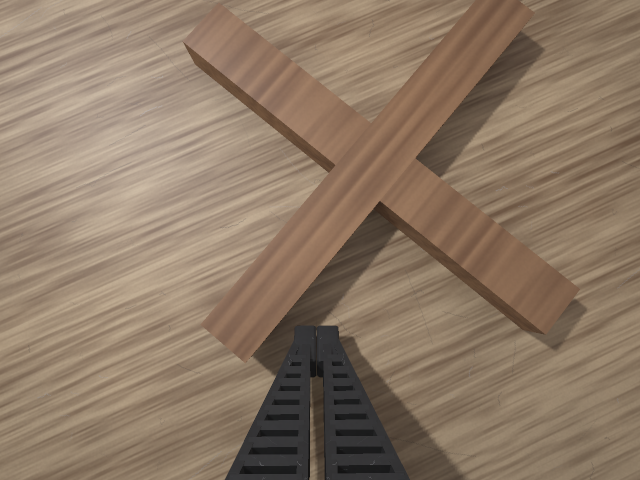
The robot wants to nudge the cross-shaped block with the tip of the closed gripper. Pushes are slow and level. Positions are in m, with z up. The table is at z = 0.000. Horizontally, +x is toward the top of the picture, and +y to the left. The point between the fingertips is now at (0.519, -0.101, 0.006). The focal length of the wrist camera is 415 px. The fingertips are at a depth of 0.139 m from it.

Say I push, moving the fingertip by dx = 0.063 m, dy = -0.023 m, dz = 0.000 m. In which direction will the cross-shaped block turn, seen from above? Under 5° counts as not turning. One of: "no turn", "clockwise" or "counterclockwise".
no turn
